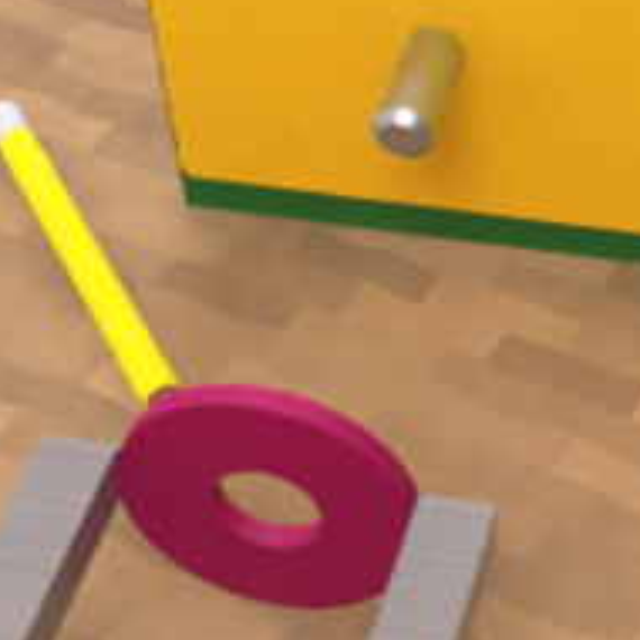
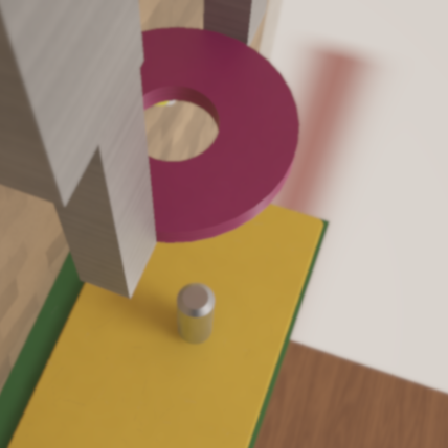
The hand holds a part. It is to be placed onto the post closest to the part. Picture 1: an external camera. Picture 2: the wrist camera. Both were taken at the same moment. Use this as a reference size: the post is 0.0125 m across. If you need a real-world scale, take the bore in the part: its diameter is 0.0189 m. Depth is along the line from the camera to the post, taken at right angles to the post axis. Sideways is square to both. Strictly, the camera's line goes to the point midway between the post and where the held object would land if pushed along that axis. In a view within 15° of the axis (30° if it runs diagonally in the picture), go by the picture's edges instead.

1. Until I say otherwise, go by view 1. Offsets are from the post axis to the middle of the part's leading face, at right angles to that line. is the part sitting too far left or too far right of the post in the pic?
too far right
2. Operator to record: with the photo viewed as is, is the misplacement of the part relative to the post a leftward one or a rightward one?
Rightward
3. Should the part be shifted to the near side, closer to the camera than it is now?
Yes
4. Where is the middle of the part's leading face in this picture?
(274, 489)
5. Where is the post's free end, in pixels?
(399, 140)
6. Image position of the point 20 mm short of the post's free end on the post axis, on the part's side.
(370, 208)
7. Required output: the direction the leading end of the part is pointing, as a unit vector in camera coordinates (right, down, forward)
[0.16, -0.66, 0.74]
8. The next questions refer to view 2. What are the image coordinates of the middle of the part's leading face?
(173, 136)
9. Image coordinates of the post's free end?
(195, 297)
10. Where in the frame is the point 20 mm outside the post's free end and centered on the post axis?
(196, 270)
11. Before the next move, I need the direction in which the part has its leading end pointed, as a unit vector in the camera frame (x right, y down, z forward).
[0.04, 0.38, 0.92]
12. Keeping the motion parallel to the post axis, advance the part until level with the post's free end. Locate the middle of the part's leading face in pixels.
(179, 296)
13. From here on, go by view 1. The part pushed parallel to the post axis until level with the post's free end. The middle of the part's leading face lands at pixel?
(408, 161)
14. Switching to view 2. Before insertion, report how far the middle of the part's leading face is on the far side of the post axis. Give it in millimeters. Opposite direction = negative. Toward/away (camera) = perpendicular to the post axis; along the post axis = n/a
0.5
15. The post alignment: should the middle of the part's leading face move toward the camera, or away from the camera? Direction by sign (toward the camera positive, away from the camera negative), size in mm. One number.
0.5
